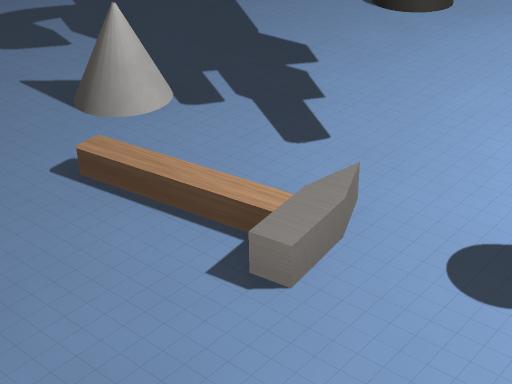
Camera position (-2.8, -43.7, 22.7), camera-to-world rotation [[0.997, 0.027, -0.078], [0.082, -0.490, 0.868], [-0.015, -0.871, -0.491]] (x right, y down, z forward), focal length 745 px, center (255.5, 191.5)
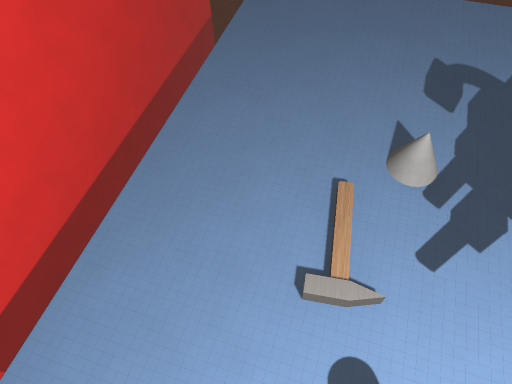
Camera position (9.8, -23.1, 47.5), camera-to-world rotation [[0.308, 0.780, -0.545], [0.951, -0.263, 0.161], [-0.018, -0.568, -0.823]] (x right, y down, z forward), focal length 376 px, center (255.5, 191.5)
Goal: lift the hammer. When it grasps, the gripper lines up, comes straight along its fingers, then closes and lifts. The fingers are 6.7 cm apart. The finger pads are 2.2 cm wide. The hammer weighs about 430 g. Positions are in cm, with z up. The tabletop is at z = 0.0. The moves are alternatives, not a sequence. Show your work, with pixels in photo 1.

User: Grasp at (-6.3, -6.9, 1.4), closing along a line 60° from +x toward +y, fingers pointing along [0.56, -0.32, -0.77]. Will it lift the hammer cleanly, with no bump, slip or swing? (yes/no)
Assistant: Open fingertips: (217, 224) and (285, 175)
Their height above the table: 1.4 cm
Way in: clear.
The fingers overlap it by 1.5 cm from their tips.
Width at the pads: 2.2 cm
Once gripped, the pads press on it head-on.
Weight: about 430 g
Center of mass: (295, 220)
The pads can hold that.
Answer: yes

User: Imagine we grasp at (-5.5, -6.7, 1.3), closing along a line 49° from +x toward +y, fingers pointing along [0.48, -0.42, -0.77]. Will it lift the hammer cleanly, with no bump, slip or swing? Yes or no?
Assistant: Open fingertips: (225, 221) and (308, 180)
Their height above the table: 1.3 cm
Way in: clear.
The fingers overlap it by 1.7 cm from their tips.
Width at the pads: 2.3 cm
Once gripped, the pads press on it head-on.
Weight: about 430 g
Center of mass: (295, 220)
The pads can hold that.
Answer: Yes
